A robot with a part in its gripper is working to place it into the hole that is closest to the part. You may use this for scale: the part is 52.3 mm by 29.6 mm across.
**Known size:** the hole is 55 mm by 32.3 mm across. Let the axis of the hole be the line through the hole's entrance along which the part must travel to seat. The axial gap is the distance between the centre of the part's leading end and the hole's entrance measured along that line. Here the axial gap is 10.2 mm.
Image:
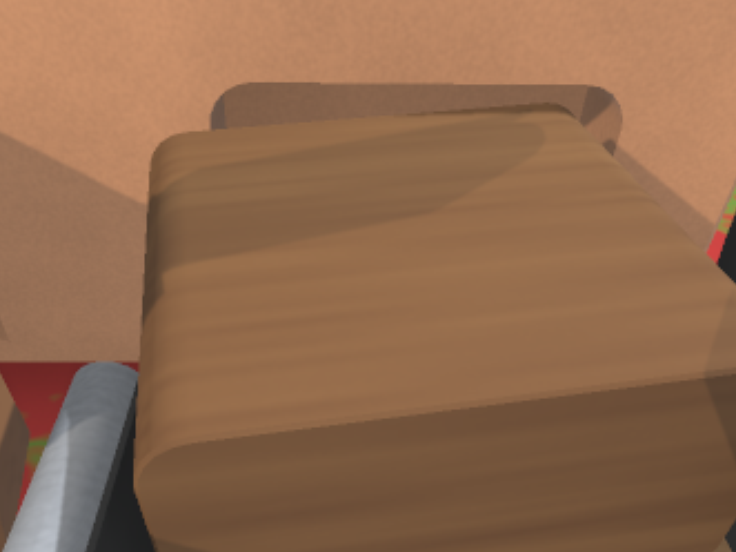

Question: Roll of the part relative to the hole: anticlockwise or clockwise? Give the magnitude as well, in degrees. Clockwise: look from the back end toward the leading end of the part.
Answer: Anticlockwise, 1 degree
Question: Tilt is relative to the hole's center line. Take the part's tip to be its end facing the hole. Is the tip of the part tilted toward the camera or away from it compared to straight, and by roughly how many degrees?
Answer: Toward the camera, 2°
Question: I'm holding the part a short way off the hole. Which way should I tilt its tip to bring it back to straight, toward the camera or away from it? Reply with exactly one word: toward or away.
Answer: away
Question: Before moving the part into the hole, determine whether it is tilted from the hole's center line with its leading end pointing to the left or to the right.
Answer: Left
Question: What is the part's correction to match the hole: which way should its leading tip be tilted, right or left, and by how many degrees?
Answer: Right, 8 degrees
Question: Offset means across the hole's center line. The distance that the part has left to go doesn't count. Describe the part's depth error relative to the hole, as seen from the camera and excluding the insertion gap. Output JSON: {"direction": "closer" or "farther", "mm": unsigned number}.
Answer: {"direction": "closer", "mm": 2.7}
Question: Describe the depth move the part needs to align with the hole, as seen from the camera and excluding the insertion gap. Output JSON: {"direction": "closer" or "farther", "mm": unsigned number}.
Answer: {"direction": "farther", "mm": 2.7}
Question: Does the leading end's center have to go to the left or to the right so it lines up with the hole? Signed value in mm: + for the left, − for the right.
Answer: -6.2
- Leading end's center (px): [367, 227]
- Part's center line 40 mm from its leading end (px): [451, 457]
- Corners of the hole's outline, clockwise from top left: [204, 81], [634, 85], [572, 291], [227, 290]
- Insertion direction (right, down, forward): [-0.01, -0.70, 0.72]
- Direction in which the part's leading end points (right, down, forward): [-0.16, -0.69, 0.71]
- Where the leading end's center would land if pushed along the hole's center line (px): [363, 188]
